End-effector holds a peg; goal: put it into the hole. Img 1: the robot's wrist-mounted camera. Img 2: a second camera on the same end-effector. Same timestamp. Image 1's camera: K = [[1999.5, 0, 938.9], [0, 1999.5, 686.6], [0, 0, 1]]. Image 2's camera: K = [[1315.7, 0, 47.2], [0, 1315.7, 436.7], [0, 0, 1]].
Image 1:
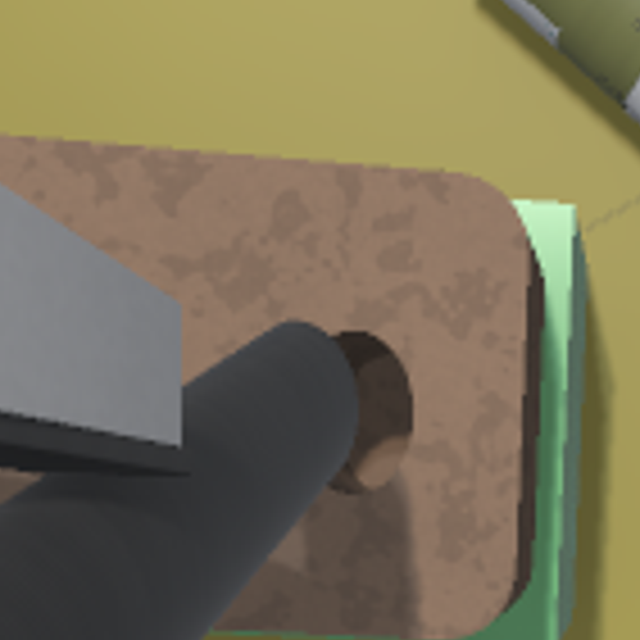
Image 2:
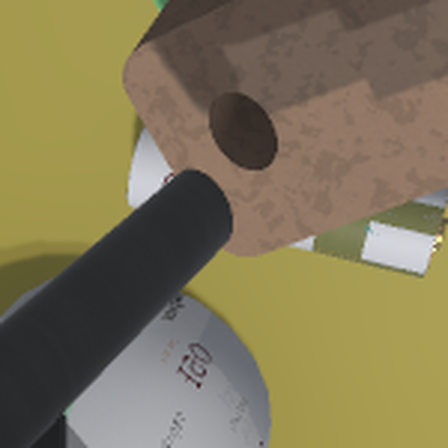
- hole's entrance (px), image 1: [353, 412]
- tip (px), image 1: [299, 405]
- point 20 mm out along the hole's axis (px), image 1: [317, 400]
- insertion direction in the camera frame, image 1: [-0.15, -0.09, 0.98]
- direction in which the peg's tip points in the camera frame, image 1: [-0.14, -0.29, 0.95]
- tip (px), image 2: [202, 208]
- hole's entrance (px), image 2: [243, 132]
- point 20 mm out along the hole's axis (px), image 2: [211, 194]
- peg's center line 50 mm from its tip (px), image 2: [51, 350]
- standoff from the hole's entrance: 26 mm
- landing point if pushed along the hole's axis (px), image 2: [243, 127]
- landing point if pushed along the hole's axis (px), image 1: [348, 419]
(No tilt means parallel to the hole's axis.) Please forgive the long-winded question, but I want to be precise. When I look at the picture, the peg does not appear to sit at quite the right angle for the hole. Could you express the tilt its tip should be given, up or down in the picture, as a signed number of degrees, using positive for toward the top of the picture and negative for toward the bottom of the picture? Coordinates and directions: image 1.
-12°
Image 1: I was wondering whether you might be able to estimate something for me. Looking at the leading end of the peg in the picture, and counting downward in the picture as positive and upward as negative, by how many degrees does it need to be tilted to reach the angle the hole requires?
+12°
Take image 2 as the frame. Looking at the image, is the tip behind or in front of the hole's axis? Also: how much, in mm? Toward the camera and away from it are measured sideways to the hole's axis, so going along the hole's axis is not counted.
in front, 1 mm
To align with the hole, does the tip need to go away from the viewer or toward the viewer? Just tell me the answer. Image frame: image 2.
away
